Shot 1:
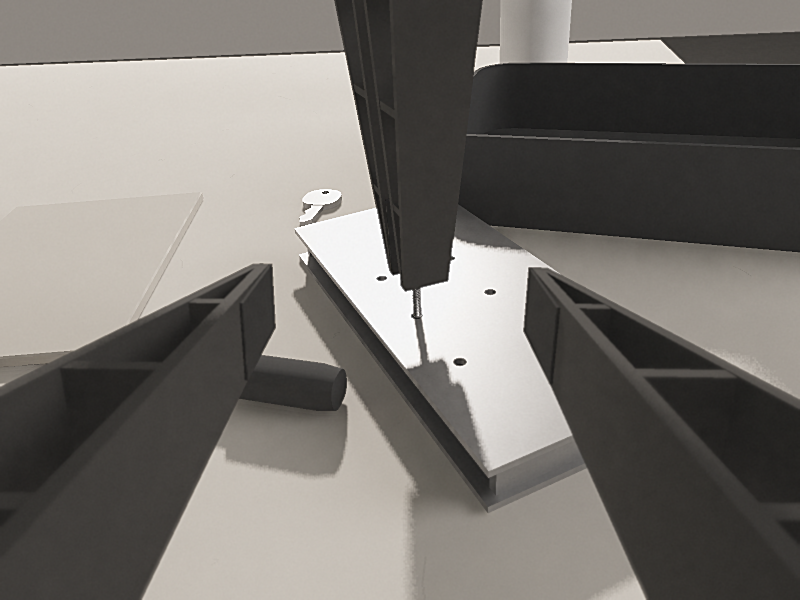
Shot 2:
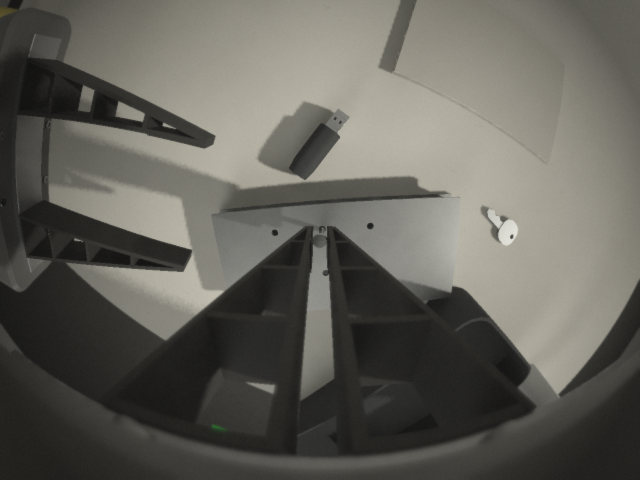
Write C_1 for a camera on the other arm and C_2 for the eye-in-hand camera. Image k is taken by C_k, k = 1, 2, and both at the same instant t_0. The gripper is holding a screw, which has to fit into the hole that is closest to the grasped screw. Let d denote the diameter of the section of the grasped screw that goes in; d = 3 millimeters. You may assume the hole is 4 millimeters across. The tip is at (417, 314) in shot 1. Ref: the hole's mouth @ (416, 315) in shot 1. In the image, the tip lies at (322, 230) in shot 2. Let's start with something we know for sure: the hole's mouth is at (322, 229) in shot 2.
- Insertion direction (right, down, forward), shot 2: [0.03, -0.32, 0.95]
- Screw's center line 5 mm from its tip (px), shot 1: (416, 301)
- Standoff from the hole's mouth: 0.2 mm
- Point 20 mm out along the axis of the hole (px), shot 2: (321, 240)
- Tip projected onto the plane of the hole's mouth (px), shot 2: (322, 229)
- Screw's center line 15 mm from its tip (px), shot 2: (320, 238)
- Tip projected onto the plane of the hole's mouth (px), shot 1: (417, 315)

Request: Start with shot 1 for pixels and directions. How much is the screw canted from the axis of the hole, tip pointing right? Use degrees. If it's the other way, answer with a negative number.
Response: -1

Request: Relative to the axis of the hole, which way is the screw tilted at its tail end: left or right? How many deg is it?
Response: Right, 1°
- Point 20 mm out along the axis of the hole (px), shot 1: (413, 260)
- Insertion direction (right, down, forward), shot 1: [0.07, 0.84, 0.53]

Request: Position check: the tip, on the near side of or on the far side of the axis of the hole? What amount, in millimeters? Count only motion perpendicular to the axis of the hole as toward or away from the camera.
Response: Far side, 0.1 mm

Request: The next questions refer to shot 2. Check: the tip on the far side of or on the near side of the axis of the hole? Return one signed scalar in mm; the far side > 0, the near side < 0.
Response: 0.3

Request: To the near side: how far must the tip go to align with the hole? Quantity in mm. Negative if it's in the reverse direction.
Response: 0.3
